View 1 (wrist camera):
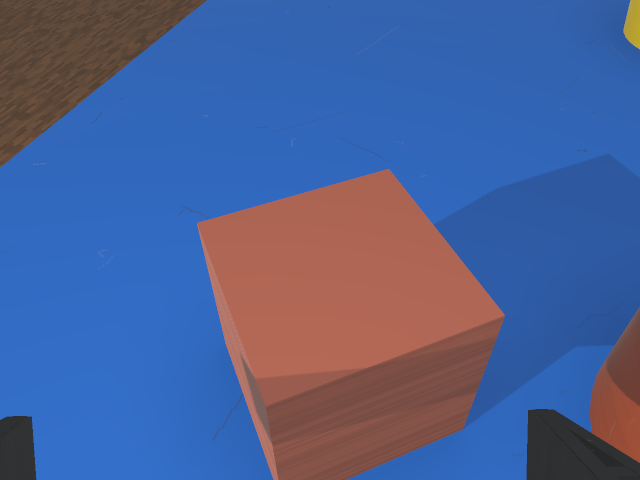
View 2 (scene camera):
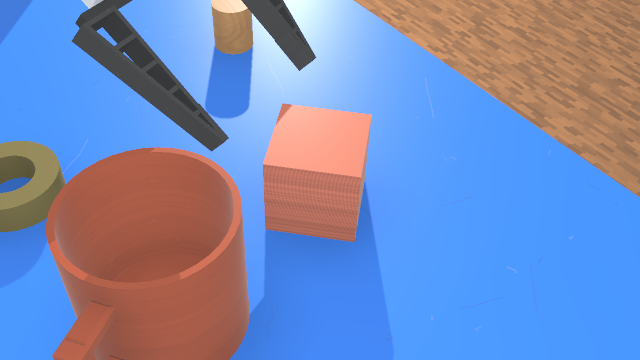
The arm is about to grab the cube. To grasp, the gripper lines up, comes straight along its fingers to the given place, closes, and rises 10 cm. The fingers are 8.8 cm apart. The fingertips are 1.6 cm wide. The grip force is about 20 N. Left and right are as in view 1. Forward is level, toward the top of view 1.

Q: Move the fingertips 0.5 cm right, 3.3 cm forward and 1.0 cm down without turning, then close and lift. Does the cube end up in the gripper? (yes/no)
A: yes

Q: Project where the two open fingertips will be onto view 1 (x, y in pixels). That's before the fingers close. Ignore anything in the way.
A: (123, 335) and (501, 330)

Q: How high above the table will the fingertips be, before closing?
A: 4.3 cm
